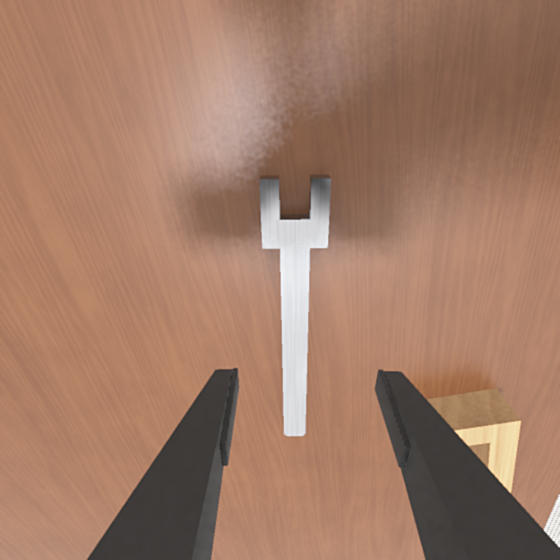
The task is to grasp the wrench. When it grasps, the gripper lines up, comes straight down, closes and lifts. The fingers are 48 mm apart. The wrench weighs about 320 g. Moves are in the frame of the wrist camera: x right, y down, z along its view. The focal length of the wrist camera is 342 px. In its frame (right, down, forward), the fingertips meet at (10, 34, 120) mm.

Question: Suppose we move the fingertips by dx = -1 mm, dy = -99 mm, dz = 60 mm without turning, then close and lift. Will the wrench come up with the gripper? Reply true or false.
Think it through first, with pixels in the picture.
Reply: Open fingertips: (251, 156) and (342, 157)
Their height above the table: 5 mm
Way in: clear.
Between the pads: nothing. They close 5 mm to the side of it.
Answer: false
